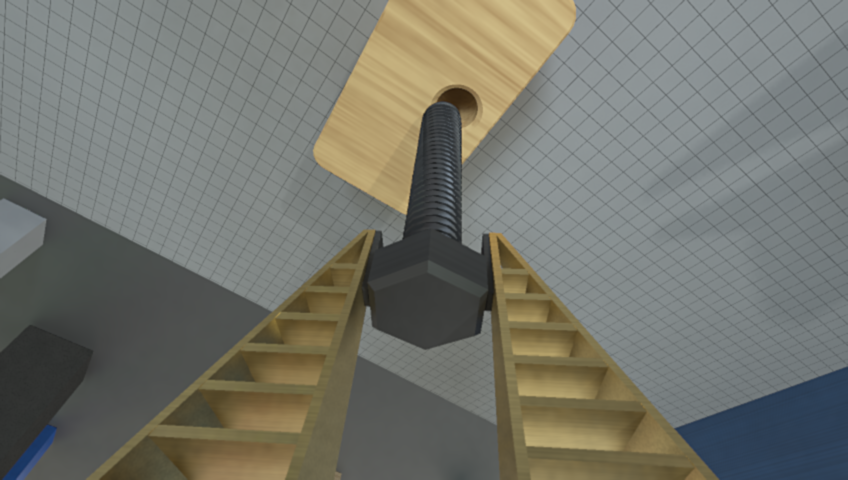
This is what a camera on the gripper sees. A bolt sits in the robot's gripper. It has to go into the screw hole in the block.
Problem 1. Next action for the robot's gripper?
Swing the bolt's back end 2° to the left, pivoting on its tip. Shift the bolt 5.2 mm to the right and 1.9 mm nearer to the camera. Then push it straight in.
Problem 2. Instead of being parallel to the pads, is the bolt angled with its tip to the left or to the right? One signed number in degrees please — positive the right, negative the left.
0
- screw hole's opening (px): [456, 110]
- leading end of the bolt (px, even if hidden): [441, 120]
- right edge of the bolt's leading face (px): [459, 122]
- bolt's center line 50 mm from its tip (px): [436, 188]
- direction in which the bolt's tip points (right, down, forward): [0.07, -0.63, 0.77]
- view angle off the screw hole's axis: 23°
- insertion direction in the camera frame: [0.11, -0.63, 0.77]
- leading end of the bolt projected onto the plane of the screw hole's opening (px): [443, 113]
